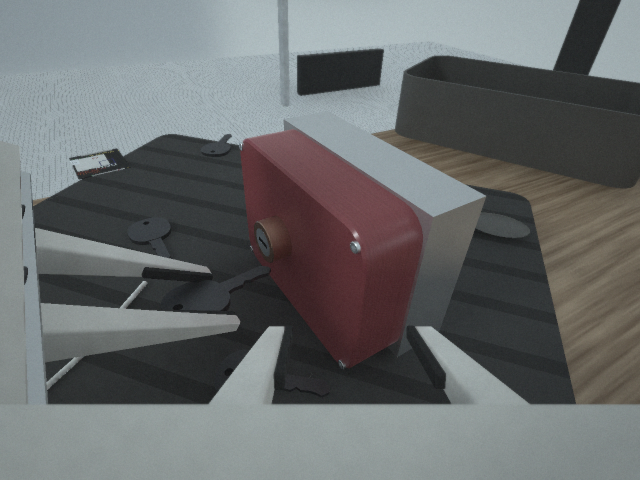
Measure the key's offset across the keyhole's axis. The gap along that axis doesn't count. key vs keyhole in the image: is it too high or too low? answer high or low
low
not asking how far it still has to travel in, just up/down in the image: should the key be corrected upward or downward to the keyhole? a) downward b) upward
b
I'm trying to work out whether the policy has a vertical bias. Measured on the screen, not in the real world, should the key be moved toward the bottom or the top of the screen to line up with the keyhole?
Top
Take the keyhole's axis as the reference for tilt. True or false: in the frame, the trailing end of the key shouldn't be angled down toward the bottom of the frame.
True
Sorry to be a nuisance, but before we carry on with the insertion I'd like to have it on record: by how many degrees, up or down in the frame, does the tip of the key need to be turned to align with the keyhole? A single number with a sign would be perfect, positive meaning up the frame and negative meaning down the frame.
-3°
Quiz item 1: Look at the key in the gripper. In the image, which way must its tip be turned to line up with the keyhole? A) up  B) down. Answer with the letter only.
B
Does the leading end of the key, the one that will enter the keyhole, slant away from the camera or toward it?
away
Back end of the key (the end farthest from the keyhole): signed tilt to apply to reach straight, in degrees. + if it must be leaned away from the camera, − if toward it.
11°
